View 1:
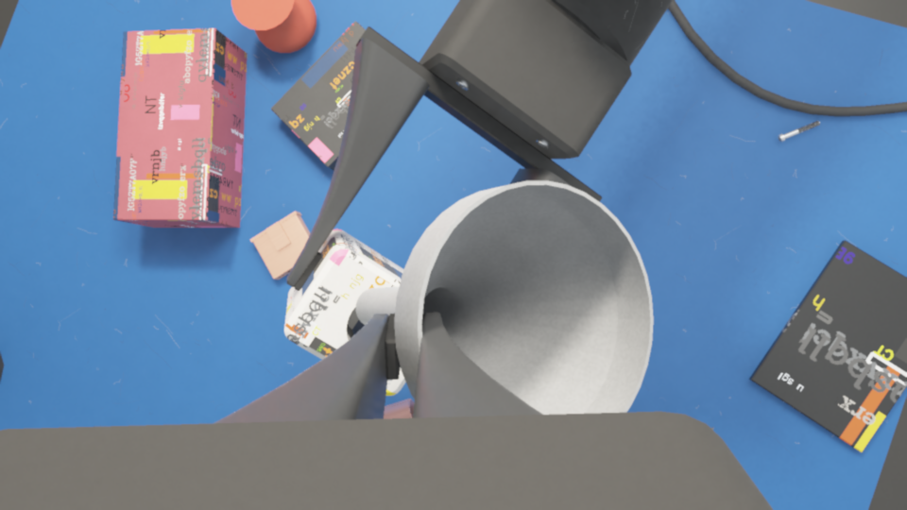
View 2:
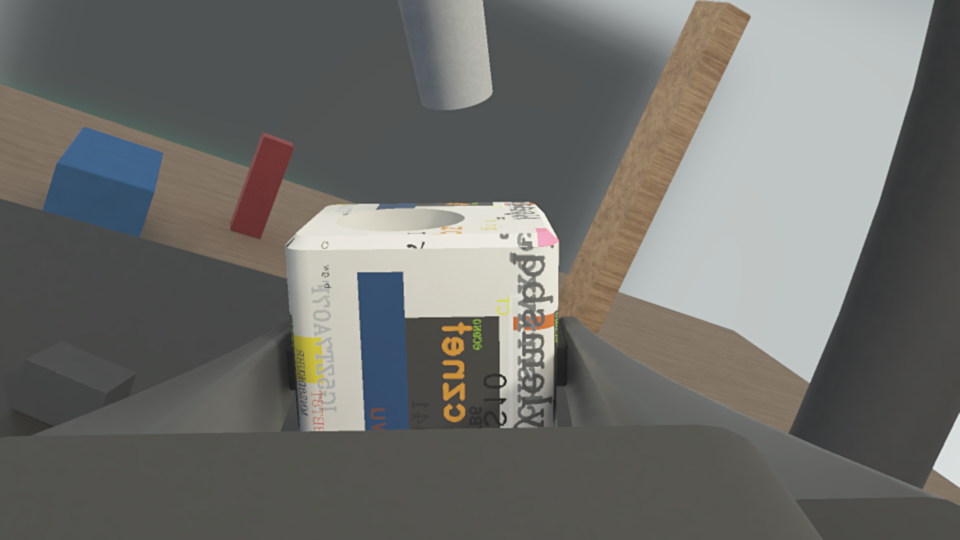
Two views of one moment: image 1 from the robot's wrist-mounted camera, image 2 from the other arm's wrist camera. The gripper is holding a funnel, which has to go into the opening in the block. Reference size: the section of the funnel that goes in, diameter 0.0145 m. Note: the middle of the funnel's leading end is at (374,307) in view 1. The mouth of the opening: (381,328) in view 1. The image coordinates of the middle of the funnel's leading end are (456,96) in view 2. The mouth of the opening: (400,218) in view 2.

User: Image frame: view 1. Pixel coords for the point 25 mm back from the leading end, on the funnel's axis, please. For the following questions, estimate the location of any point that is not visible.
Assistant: (409,310)

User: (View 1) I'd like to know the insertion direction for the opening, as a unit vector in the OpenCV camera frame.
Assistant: [-0.20, -0.15, 0.97]

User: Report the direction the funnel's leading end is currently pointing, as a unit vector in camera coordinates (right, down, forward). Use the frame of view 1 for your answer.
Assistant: [-0.48, 0.04, 0.88]

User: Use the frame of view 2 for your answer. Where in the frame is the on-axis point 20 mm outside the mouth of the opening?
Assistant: (396,103)

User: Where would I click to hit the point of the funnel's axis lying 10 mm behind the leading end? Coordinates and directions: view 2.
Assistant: (446,34)

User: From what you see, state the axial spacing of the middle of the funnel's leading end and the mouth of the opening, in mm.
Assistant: 21.3

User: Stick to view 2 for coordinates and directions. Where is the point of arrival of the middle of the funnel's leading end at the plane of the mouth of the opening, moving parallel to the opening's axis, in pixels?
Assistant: (459,226)

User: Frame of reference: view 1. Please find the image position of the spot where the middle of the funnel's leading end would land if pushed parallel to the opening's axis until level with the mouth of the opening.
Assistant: (368,292)

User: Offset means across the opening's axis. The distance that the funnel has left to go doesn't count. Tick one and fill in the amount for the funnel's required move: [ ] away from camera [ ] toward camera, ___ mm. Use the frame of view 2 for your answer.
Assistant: Away from camera, 8.5 mm

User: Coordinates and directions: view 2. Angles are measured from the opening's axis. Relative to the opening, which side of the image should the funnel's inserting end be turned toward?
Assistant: Left

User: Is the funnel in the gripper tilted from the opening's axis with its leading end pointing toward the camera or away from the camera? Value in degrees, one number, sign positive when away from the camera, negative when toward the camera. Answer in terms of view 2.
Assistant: 18
